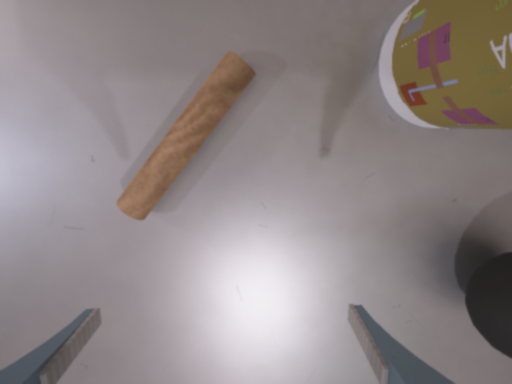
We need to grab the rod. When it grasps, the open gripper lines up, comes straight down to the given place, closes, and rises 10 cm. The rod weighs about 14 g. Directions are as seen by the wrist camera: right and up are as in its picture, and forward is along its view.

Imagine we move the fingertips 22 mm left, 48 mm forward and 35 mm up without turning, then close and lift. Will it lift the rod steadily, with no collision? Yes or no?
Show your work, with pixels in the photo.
Open fingertips: (105, 212) and (278, 210)
Their height above the table: 14 mm
Way in: clear.
The fingers overlap it by 4 mm from their tips.
They only catch its edge, so the first finger pushes it aside.
Answer: No

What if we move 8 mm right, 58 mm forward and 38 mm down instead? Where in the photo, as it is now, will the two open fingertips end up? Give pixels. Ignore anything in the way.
(168, 341) and (331, 338)
